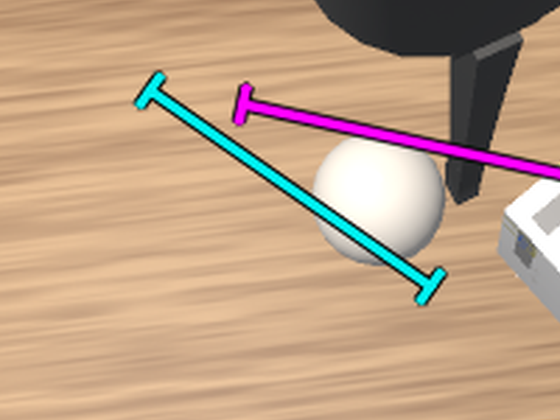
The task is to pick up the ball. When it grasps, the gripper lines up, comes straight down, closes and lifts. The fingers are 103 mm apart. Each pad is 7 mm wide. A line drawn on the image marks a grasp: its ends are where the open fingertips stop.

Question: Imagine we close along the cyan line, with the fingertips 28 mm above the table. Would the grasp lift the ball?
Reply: No
